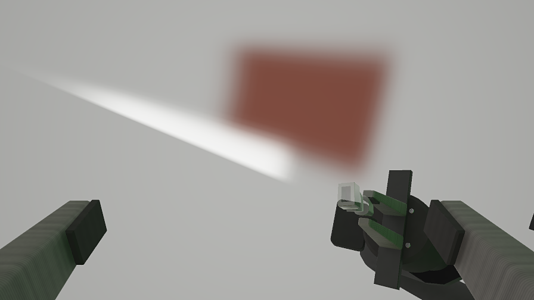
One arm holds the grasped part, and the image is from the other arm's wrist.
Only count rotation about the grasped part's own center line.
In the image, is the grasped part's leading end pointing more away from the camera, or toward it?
toward
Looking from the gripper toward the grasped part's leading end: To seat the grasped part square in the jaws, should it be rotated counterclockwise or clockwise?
counterclockwise
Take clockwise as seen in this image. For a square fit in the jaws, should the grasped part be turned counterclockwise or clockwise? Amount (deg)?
clockwise, 9°
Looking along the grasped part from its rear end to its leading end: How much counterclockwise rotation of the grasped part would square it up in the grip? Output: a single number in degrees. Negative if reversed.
9
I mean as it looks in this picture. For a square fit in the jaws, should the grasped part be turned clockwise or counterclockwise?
clockwise
